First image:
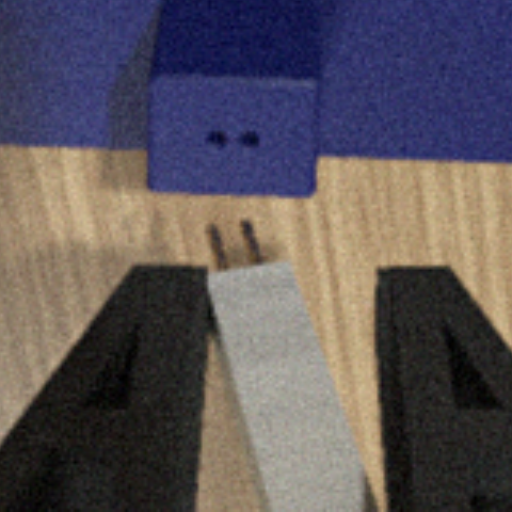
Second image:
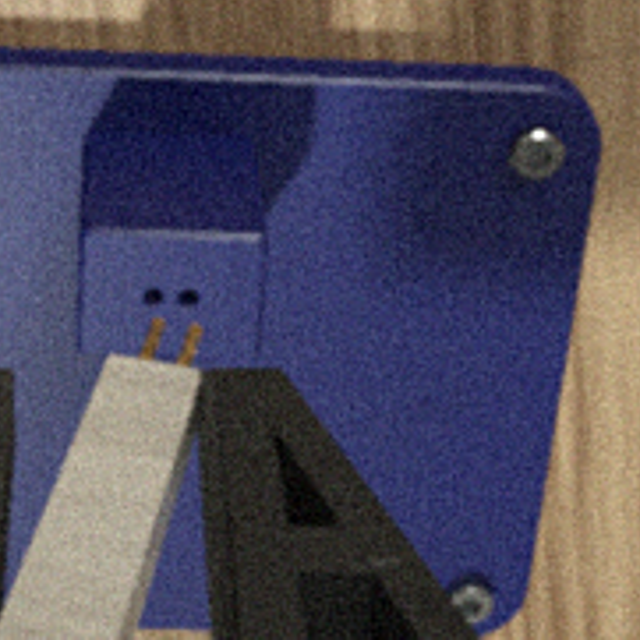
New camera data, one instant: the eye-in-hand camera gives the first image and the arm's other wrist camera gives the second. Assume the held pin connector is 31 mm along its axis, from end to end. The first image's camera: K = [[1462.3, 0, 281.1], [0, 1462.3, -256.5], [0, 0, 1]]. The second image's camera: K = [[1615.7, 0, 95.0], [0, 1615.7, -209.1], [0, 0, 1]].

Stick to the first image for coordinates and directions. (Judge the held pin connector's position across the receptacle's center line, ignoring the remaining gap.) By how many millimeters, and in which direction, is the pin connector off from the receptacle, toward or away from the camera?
2.9 mm away from the camera
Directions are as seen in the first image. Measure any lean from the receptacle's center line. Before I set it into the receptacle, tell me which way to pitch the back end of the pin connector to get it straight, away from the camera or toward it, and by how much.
Toward the camera by 2°
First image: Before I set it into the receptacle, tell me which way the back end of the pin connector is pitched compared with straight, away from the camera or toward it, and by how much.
Away from the camera by 2°
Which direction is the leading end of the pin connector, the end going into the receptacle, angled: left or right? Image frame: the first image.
left
